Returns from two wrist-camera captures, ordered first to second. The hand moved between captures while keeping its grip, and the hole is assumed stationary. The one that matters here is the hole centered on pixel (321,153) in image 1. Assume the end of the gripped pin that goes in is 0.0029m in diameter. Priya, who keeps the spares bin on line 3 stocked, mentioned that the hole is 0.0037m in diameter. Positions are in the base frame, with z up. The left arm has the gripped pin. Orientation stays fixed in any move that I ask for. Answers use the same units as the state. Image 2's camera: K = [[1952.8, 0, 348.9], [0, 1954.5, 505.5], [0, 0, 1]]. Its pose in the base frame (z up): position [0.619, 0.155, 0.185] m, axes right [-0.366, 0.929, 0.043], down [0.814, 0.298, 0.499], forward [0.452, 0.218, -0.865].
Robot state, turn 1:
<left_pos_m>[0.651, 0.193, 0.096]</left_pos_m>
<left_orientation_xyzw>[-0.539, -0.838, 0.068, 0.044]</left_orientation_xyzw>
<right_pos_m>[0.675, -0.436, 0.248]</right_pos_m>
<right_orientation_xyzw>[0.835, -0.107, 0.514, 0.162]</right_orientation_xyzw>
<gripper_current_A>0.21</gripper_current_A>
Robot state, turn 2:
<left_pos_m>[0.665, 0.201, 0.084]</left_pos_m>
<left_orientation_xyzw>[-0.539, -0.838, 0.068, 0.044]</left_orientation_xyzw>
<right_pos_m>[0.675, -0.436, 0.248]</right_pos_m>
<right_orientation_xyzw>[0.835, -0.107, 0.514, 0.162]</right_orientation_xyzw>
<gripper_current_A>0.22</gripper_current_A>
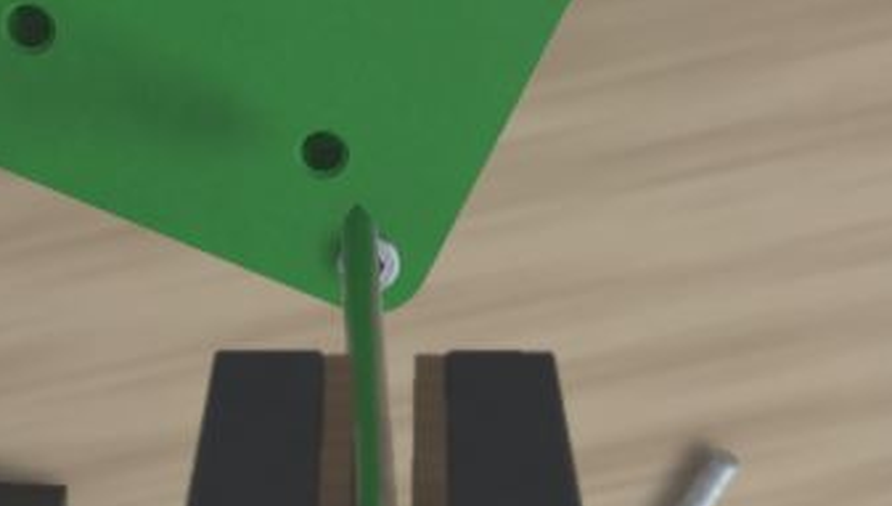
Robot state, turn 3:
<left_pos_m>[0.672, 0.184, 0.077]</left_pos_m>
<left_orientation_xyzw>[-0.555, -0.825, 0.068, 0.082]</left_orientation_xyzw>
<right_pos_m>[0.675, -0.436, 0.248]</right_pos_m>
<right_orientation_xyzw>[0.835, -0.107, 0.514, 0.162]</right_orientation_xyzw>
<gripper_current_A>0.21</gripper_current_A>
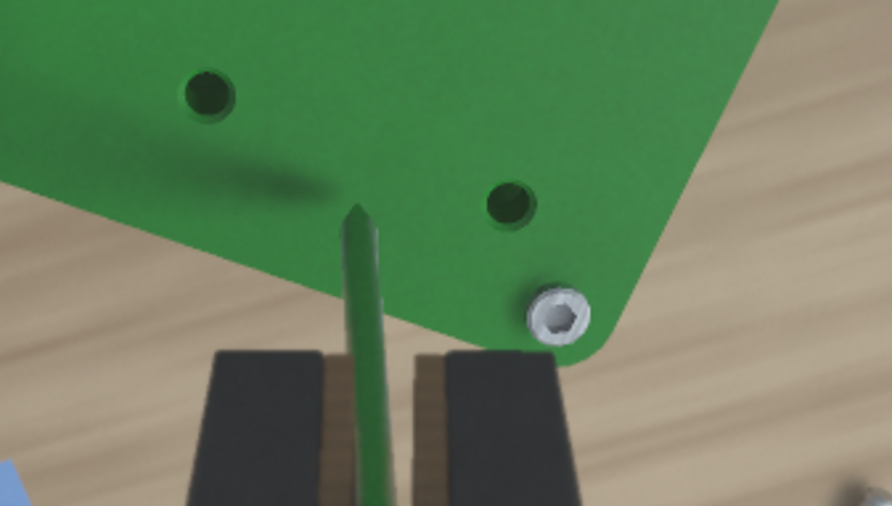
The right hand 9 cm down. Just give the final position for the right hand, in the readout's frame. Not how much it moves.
[0.675, -0.436, 0.158]
